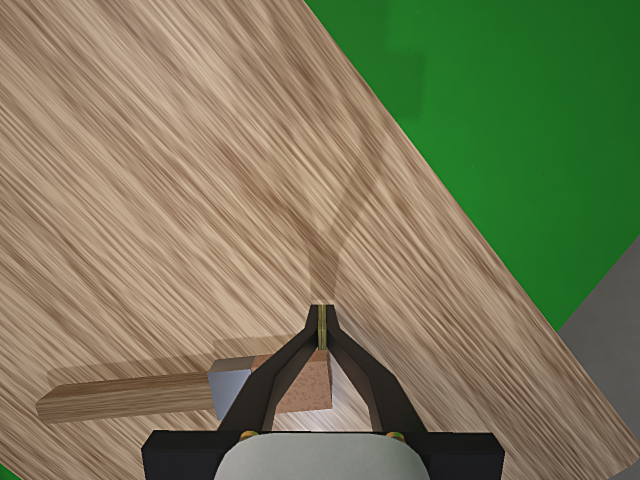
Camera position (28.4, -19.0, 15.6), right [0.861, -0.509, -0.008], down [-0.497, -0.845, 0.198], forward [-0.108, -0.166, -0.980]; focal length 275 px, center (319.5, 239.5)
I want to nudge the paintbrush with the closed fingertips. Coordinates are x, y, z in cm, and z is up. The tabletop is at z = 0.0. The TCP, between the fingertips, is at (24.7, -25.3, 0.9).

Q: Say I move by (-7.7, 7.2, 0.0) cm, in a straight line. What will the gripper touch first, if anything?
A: Nothing
